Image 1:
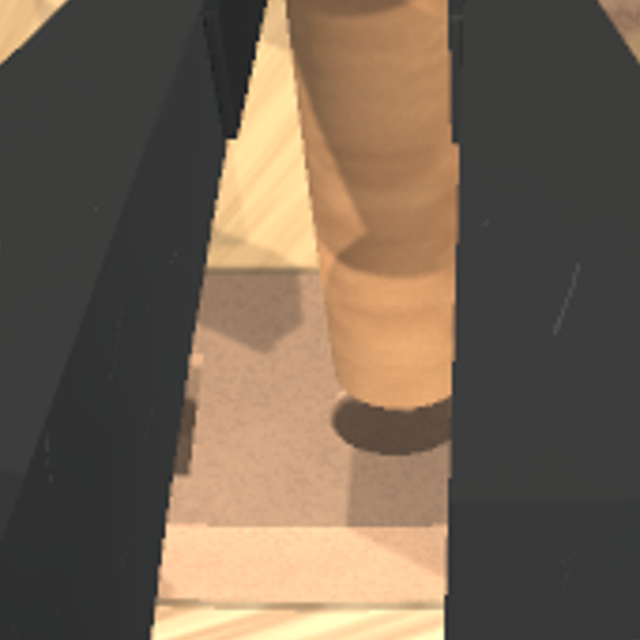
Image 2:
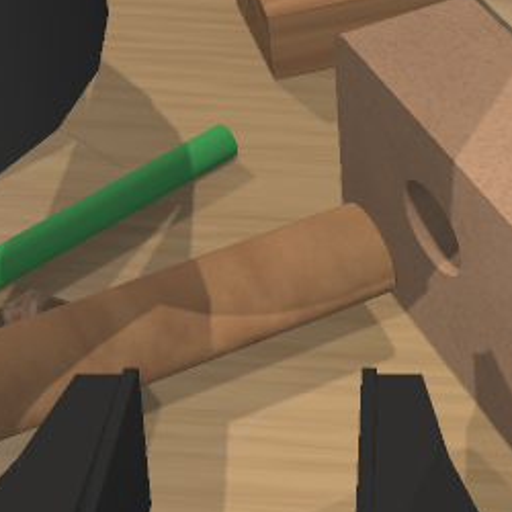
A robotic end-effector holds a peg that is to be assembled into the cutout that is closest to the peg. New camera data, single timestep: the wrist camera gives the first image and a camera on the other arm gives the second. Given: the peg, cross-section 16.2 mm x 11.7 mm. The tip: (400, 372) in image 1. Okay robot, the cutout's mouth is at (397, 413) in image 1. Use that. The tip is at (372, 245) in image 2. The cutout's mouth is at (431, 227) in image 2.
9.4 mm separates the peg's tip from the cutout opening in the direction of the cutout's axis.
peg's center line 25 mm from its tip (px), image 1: (389, 244)
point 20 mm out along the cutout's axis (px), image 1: (388, 322)
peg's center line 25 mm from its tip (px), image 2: (215, 303)
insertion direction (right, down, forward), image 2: [0.88, -0.35, 0.32]
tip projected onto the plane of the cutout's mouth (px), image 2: (428, 224)
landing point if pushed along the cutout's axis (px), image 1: (404, 412)

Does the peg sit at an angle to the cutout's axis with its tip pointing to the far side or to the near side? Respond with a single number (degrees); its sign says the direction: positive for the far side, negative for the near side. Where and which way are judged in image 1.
0

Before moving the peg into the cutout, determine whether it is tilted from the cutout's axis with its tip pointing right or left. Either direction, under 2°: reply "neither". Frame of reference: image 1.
neither
